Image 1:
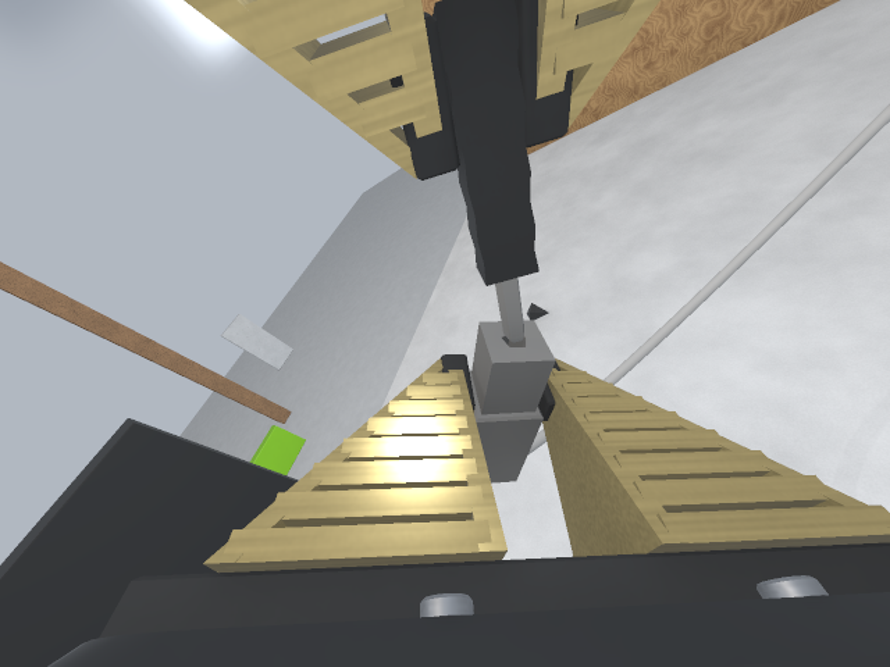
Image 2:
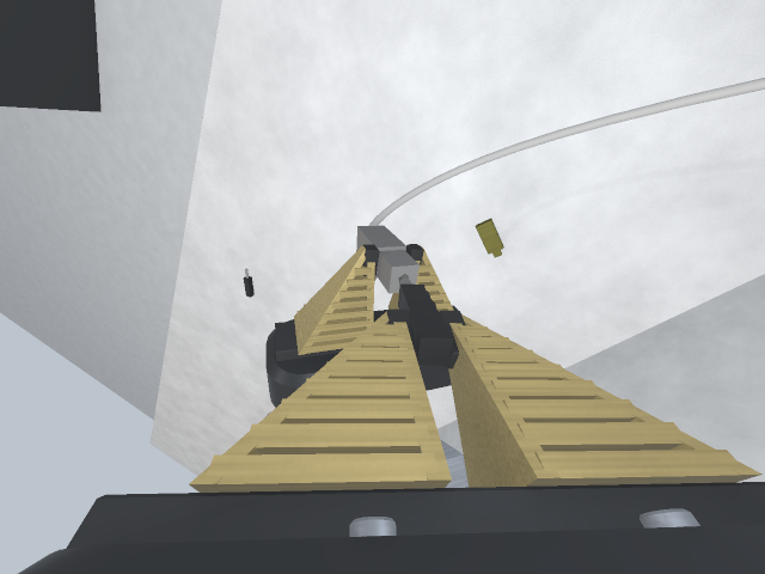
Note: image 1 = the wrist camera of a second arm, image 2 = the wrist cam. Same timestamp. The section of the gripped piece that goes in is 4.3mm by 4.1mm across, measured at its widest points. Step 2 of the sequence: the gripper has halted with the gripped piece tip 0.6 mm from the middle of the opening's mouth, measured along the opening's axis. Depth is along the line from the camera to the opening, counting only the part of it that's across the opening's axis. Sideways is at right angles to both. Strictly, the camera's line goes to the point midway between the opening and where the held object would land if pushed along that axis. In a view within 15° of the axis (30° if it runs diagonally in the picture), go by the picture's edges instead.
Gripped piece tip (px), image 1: (515, 338)
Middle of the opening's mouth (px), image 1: (514, 339)
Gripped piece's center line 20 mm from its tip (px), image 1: (501, 242)
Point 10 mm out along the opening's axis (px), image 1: (525, 298)
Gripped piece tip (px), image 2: (404, 280)
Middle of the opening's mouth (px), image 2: (404, 279)
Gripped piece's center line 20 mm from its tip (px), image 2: (413, 301)
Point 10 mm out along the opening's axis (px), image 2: (414, 291)
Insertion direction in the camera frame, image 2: [-0.31, -0.51, 0.80]
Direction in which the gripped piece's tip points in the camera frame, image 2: [-0.05, -0.39, 0.92]
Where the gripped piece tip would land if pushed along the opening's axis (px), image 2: (404, 279)
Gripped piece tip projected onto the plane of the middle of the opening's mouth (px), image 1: (515, 340)
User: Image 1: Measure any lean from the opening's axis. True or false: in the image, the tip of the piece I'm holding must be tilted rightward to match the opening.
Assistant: False
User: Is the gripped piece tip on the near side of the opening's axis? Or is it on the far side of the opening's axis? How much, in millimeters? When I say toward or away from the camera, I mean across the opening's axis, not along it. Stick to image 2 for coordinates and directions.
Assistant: 0 mm
